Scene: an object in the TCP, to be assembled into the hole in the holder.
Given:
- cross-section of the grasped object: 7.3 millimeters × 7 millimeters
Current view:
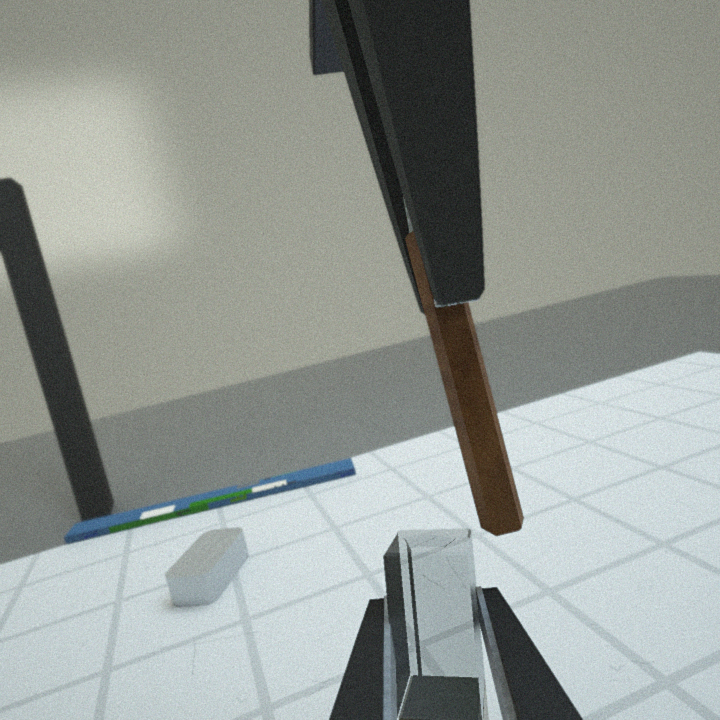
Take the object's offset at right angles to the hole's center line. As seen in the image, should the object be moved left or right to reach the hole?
Left

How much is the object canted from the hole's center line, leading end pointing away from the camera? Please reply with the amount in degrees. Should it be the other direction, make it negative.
6

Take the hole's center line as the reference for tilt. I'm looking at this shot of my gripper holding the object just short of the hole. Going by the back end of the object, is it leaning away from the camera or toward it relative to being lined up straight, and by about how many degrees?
Toward the camera, 6°

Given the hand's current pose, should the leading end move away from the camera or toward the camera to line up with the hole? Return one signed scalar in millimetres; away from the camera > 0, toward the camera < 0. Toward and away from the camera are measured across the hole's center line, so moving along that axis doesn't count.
-2.4

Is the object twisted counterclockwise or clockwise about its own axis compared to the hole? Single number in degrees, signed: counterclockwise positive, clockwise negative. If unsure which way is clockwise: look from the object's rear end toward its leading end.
10

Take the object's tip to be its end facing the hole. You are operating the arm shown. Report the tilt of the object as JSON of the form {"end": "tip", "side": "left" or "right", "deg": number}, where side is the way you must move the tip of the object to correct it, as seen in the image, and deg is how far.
{"end": "tip", "side": "left", "deg": 9}

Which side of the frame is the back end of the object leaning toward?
Left
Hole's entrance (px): (429, 539)
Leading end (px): (504, 528)
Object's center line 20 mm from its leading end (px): (474, 410)
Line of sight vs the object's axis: 69 degrees
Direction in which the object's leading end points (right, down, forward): [0.26, 0.97, 0.04]
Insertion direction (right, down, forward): [0.09, 1.00, -0.03]

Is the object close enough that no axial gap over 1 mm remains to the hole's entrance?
Yes
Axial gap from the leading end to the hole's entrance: 0.7 mm
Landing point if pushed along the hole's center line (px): (504, 532)
